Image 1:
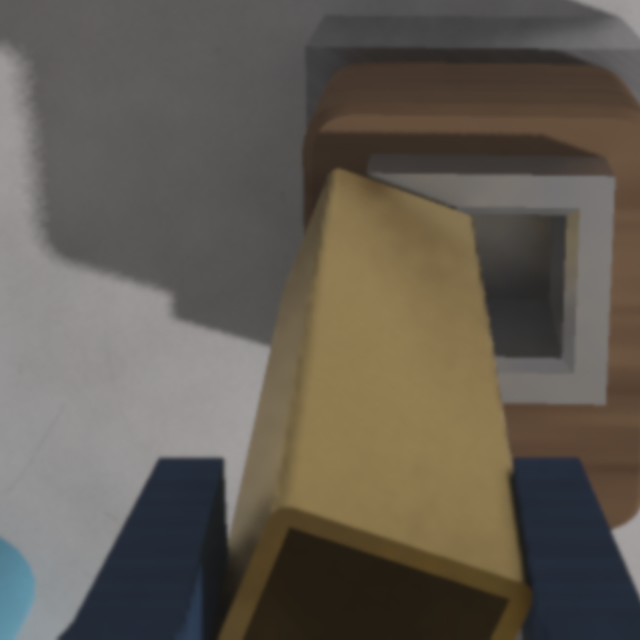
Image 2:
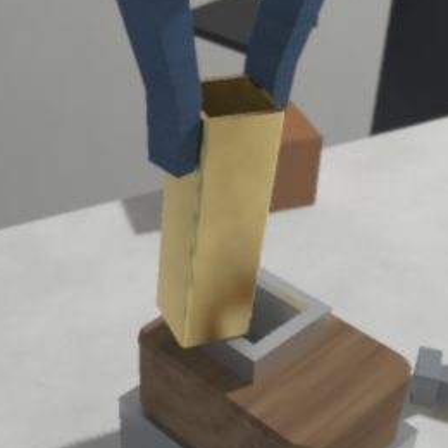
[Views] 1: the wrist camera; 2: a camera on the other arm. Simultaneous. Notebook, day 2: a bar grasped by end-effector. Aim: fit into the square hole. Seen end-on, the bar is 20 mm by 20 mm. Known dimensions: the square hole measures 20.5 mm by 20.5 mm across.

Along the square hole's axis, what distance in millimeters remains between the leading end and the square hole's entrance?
1.5 mm
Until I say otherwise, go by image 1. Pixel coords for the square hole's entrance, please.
[488, 291]
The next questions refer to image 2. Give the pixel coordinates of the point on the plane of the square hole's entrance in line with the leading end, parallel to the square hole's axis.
[201, 321]
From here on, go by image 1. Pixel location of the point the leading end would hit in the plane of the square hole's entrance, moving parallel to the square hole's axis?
[378, 254]
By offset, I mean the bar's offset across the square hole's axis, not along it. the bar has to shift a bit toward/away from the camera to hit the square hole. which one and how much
away, 4.7 mm
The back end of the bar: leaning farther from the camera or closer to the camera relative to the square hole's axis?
farther
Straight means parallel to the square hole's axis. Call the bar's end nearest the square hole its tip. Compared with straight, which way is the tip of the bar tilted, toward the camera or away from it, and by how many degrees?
Toward the camera, 3°
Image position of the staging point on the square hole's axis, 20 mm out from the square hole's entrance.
[495, 364]
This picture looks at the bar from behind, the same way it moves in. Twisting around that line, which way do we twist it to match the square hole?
Counterclockwise.
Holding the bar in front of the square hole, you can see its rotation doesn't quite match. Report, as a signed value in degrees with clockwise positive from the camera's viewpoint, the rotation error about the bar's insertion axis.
+21 degrees
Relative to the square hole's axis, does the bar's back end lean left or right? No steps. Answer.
right
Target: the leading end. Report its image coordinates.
[377, 258]
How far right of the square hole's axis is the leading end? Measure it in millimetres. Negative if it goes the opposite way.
-14.7
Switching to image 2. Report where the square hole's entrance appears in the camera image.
[250, 306]
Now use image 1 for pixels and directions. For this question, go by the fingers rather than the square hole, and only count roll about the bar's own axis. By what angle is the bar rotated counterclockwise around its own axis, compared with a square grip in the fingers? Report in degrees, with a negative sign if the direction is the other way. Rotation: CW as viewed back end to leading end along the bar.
-21
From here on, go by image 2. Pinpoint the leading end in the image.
[201, 316]
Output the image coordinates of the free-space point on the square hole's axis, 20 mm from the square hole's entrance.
[255, 247]
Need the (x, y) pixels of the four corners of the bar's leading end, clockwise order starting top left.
[154, 301], [219, 287], [250, 332], [182, 348]
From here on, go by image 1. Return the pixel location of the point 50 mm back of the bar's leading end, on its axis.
[365, 514]
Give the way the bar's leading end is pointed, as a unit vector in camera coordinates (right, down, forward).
[0.00, -0.25, 0.97]
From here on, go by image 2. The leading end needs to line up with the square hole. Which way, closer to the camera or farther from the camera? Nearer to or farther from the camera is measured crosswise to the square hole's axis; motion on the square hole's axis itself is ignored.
farther
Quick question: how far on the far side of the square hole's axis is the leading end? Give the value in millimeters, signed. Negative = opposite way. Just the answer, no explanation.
-7.6
